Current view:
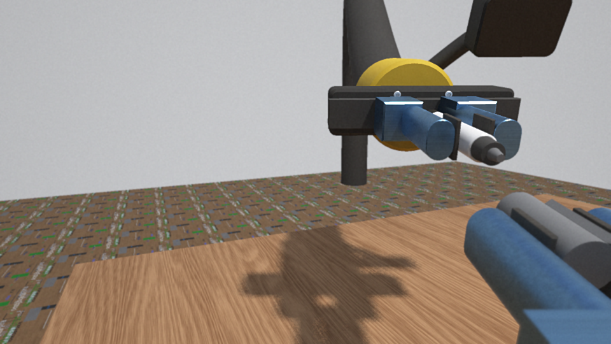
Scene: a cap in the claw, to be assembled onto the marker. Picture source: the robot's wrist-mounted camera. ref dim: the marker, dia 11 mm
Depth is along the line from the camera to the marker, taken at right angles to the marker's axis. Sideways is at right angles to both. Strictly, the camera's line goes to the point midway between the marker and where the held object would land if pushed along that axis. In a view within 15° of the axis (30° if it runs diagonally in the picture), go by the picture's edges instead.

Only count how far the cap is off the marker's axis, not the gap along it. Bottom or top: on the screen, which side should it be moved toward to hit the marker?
top
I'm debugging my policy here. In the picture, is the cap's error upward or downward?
Downward
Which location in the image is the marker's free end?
(500, 158)
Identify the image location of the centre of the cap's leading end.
(515, 211)
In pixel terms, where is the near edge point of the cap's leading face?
(499, 201)
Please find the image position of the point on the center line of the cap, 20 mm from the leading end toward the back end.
(552, 239)
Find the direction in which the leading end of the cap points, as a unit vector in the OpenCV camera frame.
[0.01, -0.30, 0.95]
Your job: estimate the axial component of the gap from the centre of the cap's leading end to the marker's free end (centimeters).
2.4
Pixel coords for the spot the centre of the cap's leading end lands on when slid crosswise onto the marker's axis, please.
(536, 177)
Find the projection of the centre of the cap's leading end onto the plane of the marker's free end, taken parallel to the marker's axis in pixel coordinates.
(484, 187)
